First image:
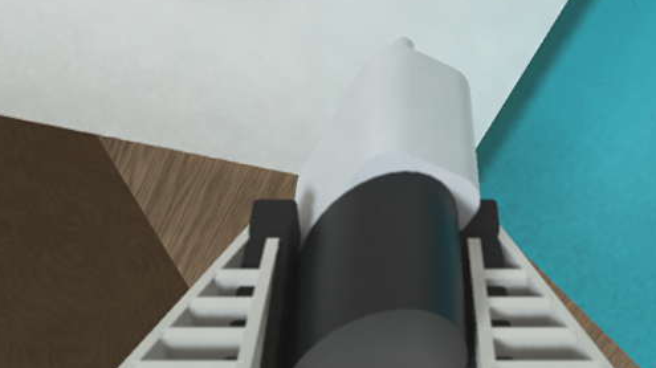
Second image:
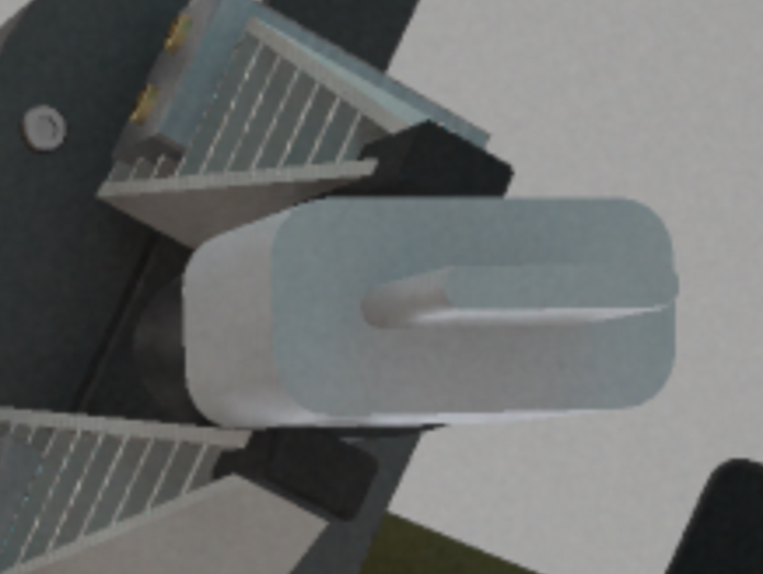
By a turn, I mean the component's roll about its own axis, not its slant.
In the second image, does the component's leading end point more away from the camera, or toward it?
toward
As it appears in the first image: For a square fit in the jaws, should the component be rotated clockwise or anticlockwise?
anticlockwise
